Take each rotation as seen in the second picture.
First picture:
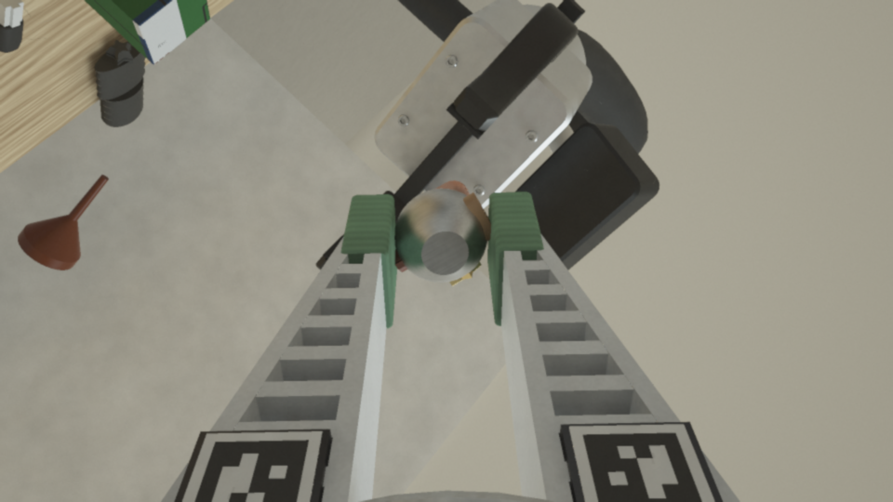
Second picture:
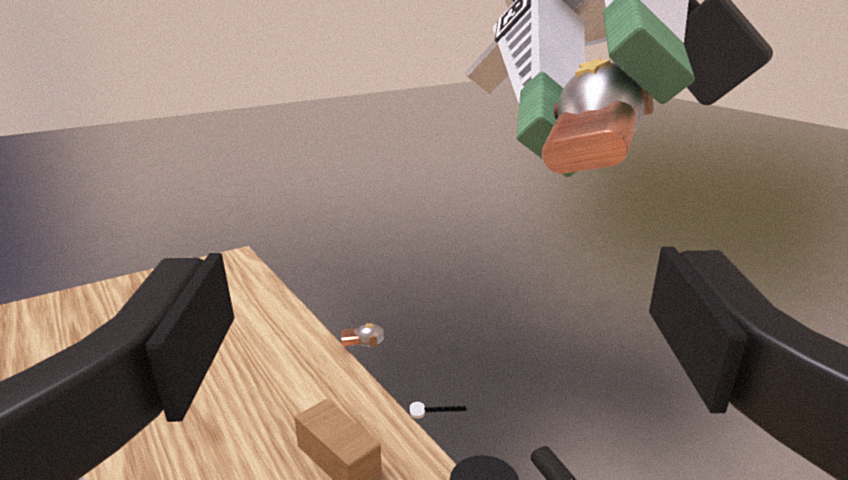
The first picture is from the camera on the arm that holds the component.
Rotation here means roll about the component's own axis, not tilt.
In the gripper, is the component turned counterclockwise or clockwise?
Clockwise
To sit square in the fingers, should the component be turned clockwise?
No
